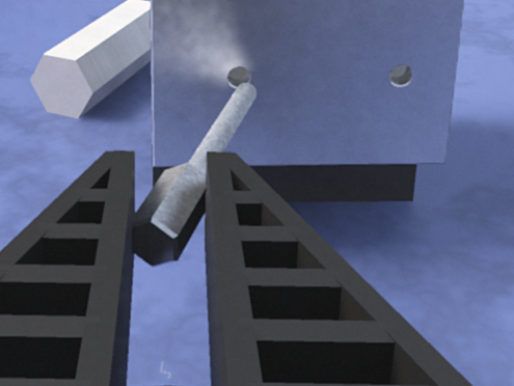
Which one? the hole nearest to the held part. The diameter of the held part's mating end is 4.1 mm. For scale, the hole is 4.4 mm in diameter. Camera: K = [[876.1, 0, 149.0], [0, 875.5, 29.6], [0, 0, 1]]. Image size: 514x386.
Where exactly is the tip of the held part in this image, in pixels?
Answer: (246, 92)
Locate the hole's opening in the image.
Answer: (238, 77)
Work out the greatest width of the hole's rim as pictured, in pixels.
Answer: 22
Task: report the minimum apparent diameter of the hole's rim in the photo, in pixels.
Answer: 20
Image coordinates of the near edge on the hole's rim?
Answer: (236, 67)
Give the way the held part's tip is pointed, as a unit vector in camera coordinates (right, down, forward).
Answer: [0.36, -0.37, 0.86]
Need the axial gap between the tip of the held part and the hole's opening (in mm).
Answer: 3.2
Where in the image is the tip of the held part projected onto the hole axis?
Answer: (240, 84)
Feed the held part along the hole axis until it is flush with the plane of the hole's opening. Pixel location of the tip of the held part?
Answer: (245, 85)
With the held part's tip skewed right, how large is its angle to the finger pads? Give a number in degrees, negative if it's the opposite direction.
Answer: 19.8
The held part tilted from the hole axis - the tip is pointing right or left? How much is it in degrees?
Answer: 20.9° right
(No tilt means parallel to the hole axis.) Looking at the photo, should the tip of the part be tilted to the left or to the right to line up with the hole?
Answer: To the left.
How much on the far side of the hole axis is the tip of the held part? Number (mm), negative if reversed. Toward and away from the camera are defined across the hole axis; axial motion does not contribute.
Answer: 2.0
